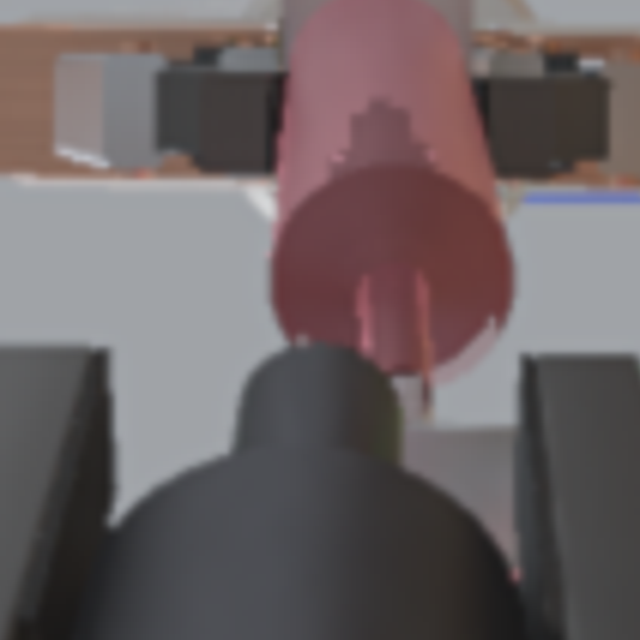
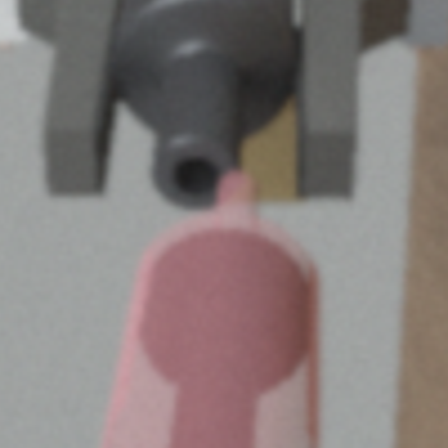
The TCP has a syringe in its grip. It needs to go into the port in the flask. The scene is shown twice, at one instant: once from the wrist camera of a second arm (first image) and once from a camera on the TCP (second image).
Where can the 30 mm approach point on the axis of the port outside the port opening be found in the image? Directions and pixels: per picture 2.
(184, 332)
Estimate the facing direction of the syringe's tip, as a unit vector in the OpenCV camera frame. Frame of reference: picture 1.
[0.04, 0.31, -0.95]
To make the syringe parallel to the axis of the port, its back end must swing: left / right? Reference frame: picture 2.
Right
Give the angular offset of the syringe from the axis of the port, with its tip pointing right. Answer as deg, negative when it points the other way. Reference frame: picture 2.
2.2
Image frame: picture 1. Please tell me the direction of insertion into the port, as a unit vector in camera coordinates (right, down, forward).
[0.00, 0.42, -0.91]
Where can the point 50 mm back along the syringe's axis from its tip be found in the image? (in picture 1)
(385, 190)
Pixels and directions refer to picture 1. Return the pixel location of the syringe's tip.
(401, 397)
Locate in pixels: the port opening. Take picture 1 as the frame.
(320, 411)
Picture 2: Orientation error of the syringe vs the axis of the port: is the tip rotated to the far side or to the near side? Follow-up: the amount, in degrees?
Far side, 6.5 deg
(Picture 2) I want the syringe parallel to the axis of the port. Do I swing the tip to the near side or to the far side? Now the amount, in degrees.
Near side, 6.5 deg
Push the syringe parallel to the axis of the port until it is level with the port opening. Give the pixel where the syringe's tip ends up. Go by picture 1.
(400, 416)
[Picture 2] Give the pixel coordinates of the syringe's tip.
(239, 187)
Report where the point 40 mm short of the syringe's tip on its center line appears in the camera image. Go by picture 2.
(219, 376)
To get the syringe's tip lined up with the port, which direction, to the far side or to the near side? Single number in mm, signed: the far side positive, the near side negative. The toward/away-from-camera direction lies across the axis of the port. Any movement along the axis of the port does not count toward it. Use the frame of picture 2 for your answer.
1
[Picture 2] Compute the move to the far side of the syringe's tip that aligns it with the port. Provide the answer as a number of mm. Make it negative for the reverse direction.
1
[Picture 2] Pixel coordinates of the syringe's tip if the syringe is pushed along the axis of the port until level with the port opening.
(240, 175)
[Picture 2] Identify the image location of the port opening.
(196, 176)
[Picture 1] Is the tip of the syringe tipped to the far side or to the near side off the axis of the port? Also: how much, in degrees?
Near side, 6.7 deg
